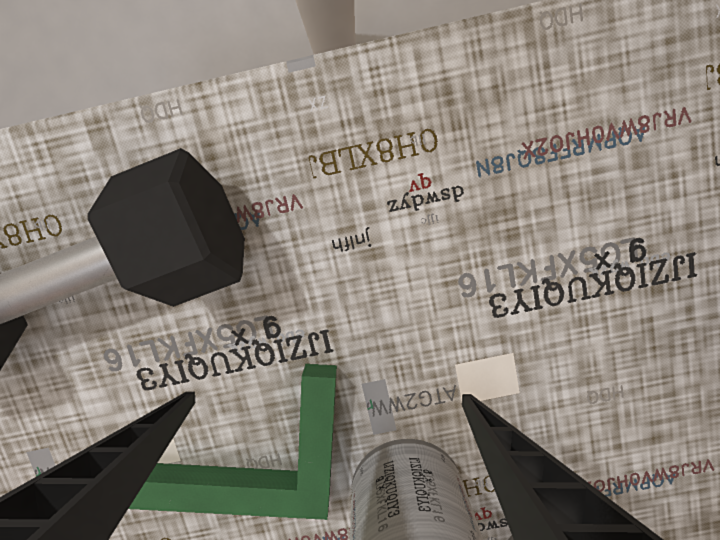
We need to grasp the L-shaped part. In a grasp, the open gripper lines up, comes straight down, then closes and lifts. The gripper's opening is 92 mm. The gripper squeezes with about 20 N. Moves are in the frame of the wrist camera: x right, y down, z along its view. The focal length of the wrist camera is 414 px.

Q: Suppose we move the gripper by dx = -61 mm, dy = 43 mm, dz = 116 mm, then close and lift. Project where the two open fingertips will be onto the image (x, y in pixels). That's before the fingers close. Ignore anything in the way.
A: (172, 408) and (319, 409)

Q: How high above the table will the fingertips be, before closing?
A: 7 mm

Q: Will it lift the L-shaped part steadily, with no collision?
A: No.
